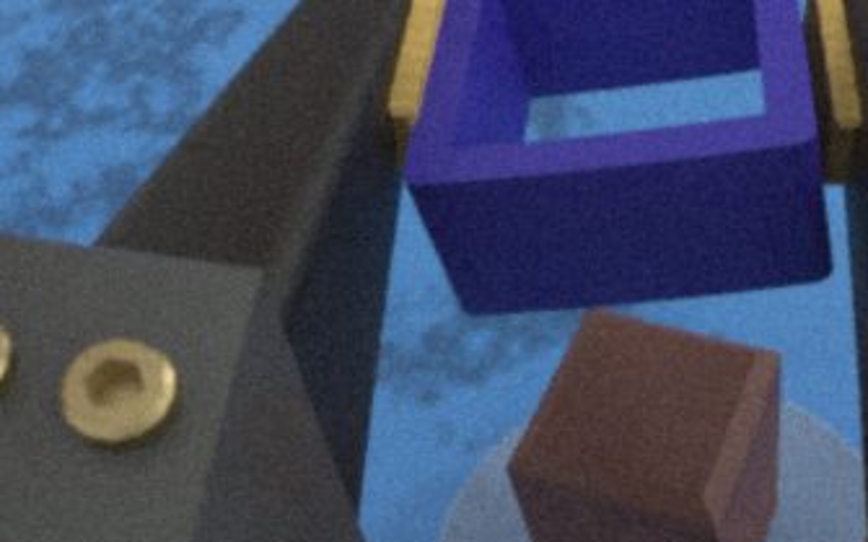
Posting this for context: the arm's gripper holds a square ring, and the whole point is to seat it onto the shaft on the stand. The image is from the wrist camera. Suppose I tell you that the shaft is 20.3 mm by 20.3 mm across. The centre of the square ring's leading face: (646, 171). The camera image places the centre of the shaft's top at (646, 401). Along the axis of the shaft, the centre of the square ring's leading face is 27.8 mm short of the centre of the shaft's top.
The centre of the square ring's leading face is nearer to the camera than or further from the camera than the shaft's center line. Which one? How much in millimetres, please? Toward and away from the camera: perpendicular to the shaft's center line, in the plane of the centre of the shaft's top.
Further, 4.3 mm

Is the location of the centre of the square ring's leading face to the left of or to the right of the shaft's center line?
Right

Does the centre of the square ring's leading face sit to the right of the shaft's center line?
Yes

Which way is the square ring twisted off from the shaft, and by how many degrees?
Counterclockwise, 19°

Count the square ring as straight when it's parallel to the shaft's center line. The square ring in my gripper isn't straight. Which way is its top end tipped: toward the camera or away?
Away from the camera.

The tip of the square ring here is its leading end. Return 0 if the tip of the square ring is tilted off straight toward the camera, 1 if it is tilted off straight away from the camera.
0

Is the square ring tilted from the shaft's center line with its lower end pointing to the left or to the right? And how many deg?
Right, 6 deg

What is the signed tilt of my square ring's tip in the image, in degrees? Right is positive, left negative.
6°

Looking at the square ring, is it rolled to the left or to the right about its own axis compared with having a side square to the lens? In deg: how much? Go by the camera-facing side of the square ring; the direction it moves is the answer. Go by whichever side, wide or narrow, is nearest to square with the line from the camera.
Left, 11 deg

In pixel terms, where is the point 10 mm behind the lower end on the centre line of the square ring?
(622, 79)

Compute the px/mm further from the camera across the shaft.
8.8

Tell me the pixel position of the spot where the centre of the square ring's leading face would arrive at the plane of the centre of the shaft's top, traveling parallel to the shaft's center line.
(666, 361)
